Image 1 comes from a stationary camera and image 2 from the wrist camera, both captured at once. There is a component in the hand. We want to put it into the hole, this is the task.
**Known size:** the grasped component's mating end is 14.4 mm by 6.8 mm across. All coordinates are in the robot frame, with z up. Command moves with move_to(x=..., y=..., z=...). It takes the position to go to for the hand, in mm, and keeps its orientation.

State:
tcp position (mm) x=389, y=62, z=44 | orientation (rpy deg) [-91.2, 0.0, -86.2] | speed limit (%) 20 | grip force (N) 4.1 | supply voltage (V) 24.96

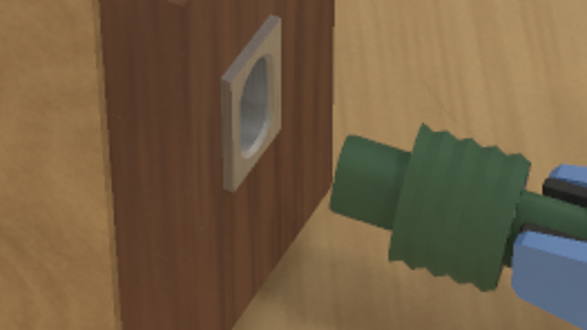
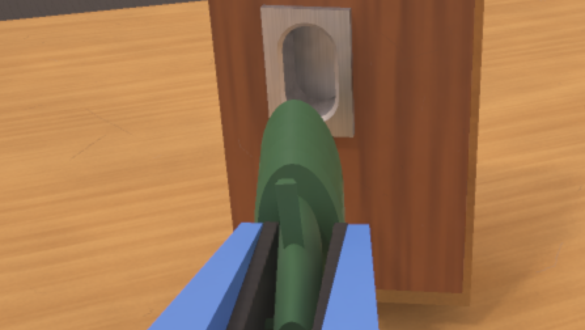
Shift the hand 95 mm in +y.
move_to(x=389, y=157, z=44)
